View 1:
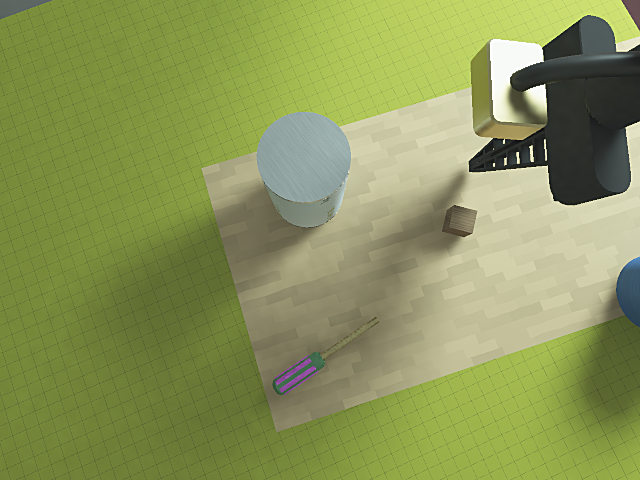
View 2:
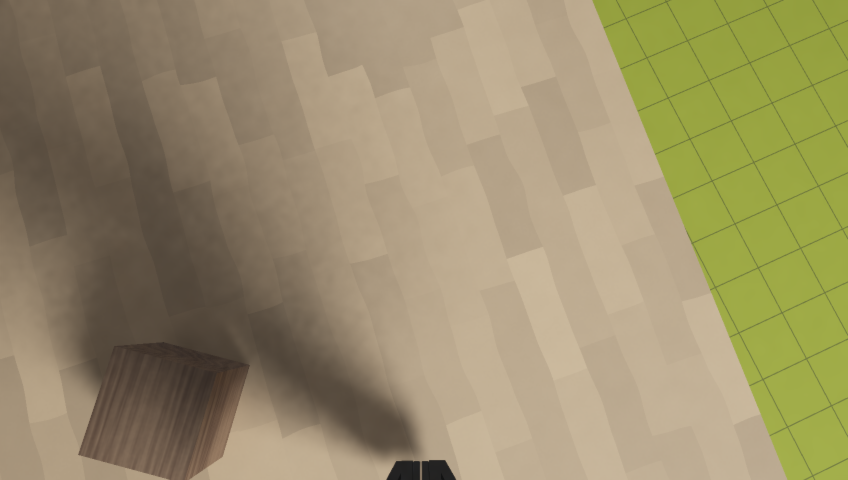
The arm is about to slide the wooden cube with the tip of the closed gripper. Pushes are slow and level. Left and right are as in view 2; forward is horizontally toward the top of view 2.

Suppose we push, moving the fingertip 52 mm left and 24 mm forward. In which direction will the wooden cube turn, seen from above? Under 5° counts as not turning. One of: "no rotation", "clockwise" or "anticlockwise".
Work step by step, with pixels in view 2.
The push goes from [420, 476] to [210, 373].
In view 2, it goes mostly left.
The center of mass is at [172, 405]. Projected to the push's height, it's at [178, 403].
The push's line passes above the center of mass.
Pushing left, above the center of mass, turns it counterclockwise.
Answer: anticlockwise

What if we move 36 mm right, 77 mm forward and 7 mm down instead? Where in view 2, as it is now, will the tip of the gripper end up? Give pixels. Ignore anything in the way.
[554, 174]
